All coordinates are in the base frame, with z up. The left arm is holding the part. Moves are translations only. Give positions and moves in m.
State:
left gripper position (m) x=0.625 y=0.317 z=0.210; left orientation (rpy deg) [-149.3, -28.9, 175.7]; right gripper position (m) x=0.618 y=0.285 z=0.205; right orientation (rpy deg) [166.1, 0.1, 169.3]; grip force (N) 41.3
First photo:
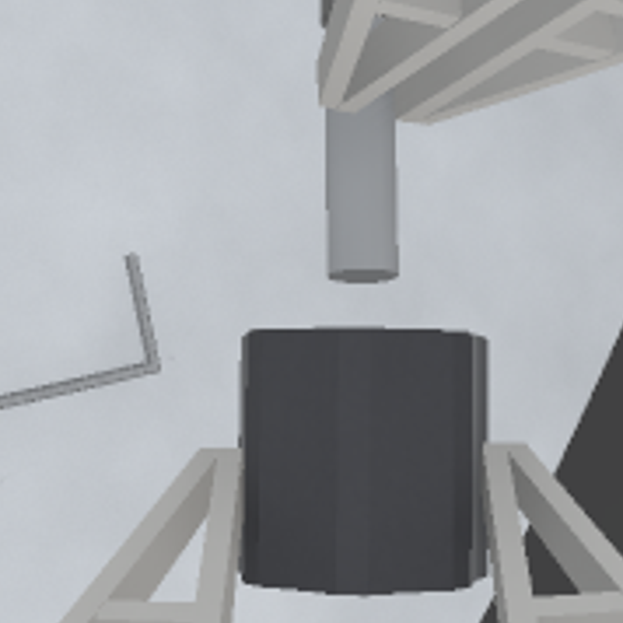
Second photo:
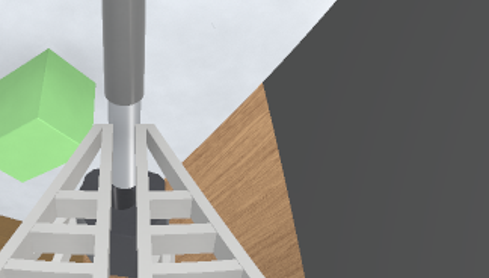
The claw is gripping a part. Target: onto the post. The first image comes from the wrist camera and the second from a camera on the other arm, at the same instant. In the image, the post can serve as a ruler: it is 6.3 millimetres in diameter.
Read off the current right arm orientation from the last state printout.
[166.1, 0.1, 169.3]
